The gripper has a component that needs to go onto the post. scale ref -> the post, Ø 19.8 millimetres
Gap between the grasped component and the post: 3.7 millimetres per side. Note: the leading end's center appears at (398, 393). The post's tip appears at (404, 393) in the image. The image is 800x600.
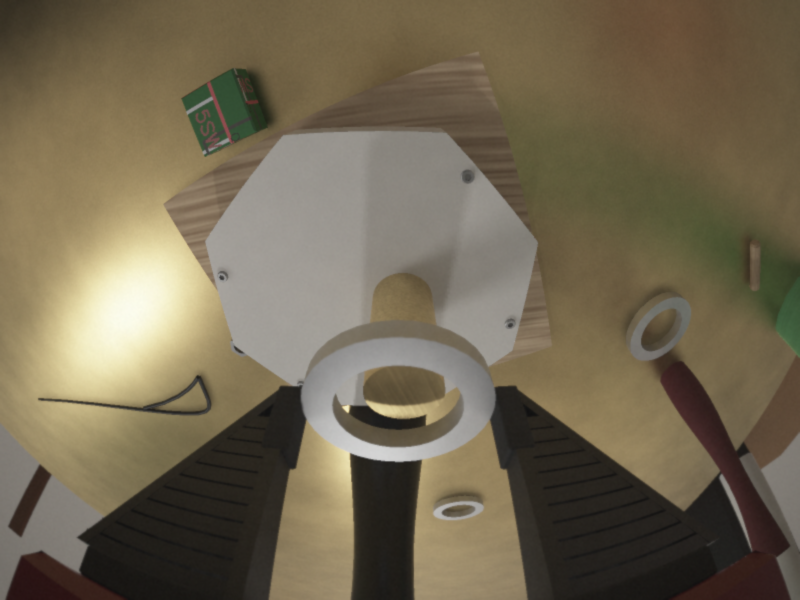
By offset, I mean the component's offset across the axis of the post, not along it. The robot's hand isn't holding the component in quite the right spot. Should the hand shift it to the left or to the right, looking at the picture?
It should shift it to the right.
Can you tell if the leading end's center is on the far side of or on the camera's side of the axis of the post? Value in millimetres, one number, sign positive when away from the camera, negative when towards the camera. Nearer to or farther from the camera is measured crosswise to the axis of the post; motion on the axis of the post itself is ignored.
-6.2
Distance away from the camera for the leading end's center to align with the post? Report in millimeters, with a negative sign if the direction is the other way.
+6.2
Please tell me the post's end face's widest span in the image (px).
82 px
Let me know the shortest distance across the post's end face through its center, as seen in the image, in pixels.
54 px
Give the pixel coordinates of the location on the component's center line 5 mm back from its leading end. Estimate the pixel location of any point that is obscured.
(398, 411)
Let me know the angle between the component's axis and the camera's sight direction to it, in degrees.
48 degrees
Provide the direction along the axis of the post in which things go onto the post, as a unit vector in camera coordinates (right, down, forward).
[0.00, -0.54, 0.84]
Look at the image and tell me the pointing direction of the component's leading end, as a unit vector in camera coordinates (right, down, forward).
[0.00, -0.54, 0.84]
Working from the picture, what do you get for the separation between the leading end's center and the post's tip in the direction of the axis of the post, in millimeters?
5.4 mm
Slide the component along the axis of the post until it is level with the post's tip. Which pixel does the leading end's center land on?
(398, 375)
